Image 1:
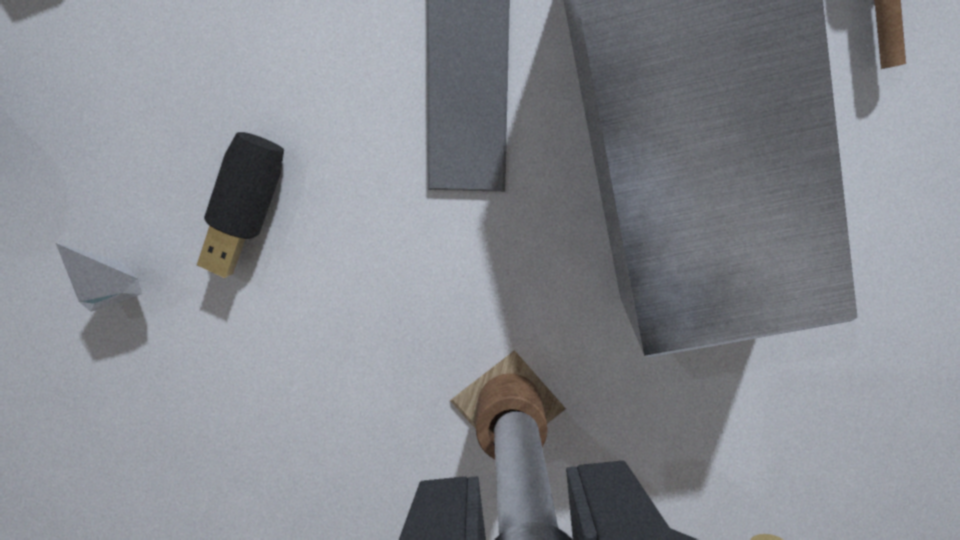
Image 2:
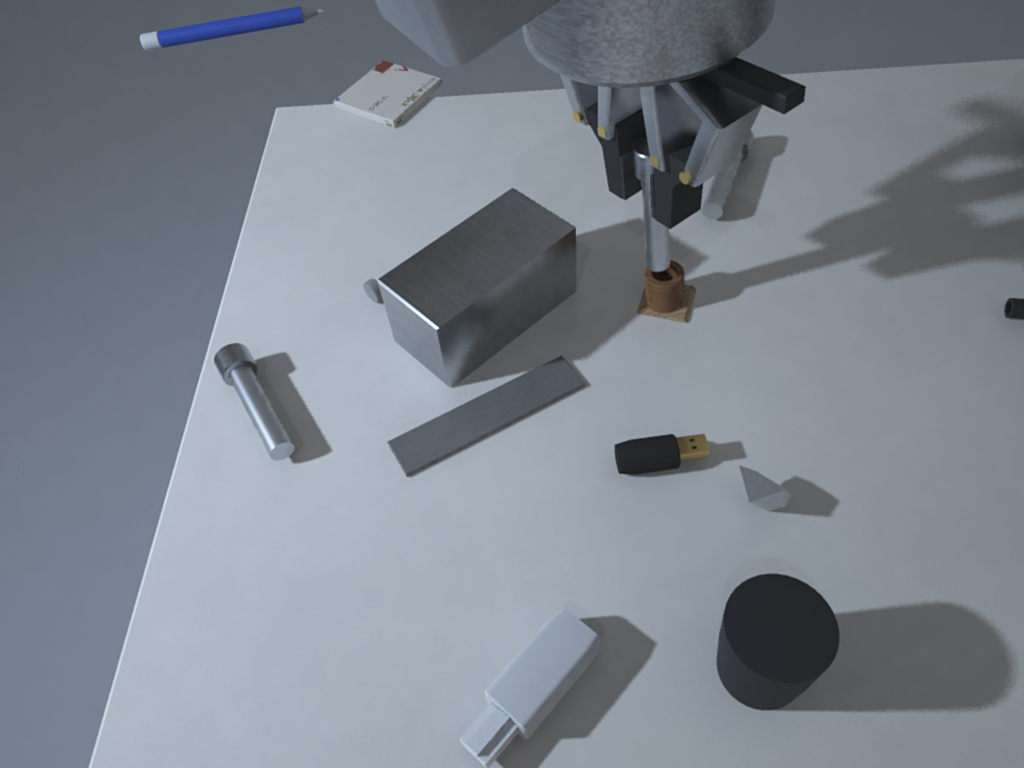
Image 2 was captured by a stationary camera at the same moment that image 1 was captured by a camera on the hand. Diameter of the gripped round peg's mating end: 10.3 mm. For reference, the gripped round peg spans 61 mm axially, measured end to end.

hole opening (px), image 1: [511, 431]
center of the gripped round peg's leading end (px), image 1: [516, 432]
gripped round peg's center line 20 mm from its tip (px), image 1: [521, 475]
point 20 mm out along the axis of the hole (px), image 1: [514, 470]
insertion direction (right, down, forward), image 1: [0.02, -0.17, 0.98]
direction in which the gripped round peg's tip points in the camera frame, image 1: [0.00, -0.18, 0.98]
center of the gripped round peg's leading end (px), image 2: [658, 263]
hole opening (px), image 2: [664, 272]
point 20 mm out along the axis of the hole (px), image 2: [663, 238]
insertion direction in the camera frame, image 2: [0.16, 0.62, 0.77]
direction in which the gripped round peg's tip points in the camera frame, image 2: [0.17, 0.63, 0.76]
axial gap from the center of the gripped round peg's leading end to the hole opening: 0.006 m
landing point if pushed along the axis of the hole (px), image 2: [658, 273]
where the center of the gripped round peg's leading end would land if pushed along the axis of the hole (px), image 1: [515, 421]
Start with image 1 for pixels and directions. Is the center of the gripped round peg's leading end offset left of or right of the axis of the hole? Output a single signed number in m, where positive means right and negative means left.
0.001
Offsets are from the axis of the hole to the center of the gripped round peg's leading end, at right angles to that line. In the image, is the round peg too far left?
No
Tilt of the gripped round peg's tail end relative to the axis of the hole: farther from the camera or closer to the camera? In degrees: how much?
1° farther
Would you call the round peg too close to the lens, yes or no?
Yes
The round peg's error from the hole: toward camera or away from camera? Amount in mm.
Toward camera, 2 mm.
